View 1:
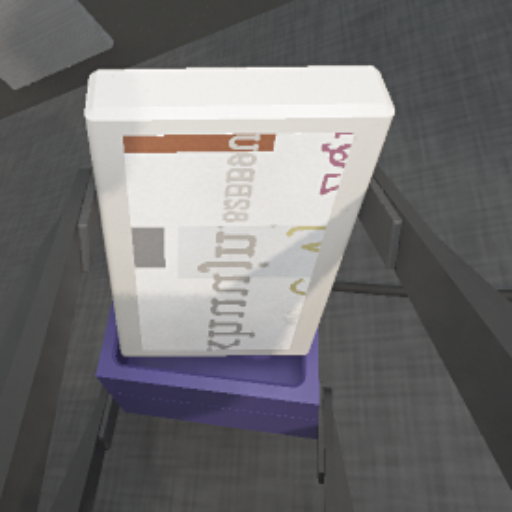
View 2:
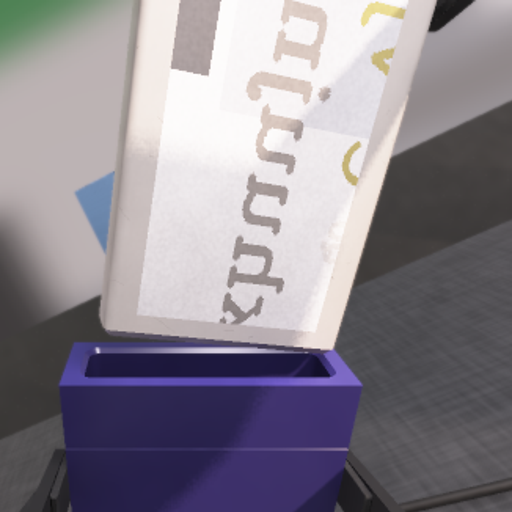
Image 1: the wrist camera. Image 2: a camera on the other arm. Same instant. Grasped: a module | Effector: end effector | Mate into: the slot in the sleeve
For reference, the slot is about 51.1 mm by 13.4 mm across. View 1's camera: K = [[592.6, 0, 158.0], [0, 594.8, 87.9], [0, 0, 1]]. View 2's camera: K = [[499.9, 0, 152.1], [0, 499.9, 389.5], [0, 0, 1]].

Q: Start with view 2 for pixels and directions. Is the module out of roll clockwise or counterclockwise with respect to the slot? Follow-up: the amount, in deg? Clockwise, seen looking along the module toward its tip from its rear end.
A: 10° counterclockwise
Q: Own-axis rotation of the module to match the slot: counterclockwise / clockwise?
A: clockwise
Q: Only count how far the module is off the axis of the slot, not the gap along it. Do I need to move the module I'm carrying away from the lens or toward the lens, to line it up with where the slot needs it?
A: I need to move it toward the lens.
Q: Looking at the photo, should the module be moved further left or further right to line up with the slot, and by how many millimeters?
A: Further left, 1.9 mm
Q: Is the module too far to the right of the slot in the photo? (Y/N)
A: Y
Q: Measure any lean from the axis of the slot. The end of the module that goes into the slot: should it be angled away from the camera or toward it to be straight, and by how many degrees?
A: Away from the camera, 7°
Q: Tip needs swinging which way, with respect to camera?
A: Away from the camera.
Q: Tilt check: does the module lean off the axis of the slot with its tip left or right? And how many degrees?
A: 8° left
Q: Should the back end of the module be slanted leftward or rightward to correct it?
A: It should be slanted leftward.
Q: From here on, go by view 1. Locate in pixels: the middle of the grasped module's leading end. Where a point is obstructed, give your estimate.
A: (213, 335)
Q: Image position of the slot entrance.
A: (206, 347)
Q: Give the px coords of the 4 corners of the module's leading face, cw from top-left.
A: (127, 320), (297, 318), (302, 351), (126, 352)
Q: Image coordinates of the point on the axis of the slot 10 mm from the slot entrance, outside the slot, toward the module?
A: (202, 333)
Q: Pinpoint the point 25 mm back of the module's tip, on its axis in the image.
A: (217, 289)
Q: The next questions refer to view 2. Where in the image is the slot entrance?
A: (205, 361)
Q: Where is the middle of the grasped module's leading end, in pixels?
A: (216, 338)
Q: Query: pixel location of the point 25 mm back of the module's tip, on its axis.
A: (241, 215)
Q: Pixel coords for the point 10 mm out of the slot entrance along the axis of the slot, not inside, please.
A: (208, 317)
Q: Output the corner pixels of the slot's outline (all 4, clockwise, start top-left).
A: (90, 349), (315, 349), (334, 375), (82, 375)
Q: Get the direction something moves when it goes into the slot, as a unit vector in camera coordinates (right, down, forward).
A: [0.00, 0.88, 0.47]
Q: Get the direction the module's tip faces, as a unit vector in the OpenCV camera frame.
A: [-0.14, 0.91, 0.38]
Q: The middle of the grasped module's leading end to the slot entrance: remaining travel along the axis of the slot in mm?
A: 4.7 mm
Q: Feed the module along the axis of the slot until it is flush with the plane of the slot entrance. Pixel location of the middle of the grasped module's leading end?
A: (214, 358)
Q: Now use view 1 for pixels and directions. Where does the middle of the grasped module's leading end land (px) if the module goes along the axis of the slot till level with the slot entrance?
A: (215, 341)
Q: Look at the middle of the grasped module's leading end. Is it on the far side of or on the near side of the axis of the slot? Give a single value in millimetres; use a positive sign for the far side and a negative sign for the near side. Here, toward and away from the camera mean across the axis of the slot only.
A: 0.7
